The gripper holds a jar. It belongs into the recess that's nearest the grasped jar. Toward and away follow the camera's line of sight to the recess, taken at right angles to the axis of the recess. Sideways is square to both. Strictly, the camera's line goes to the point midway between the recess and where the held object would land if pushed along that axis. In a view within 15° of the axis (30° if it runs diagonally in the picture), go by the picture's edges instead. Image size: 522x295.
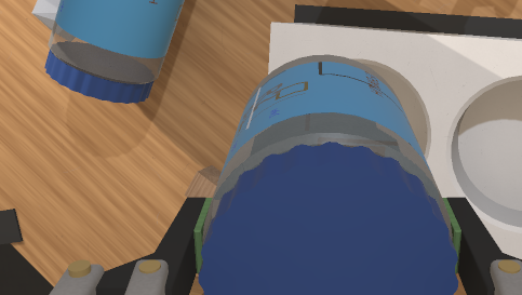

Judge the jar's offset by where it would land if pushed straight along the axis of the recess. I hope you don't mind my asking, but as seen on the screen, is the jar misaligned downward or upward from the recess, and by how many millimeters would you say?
Upward, 6.2 mm
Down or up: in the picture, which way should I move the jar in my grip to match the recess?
down
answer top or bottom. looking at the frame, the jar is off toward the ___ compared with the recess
top
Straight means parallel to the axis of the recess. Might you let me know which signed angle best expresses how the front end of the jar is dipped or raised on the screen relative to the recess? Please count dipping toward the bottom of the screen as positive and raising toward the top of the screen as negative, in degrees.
-19°
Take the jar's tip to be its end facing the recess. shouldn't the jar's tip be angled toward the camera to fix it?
yes
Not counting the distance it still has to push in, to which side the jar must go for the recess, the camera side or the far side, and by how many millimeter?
To the far side, 5.2 mm.
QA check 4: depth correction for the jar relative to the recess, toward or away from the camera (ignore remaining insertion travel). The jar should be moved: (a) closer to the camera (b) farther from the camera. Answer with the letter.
b
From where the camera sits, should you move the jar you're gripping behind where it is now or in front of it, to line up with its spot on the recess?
Behind
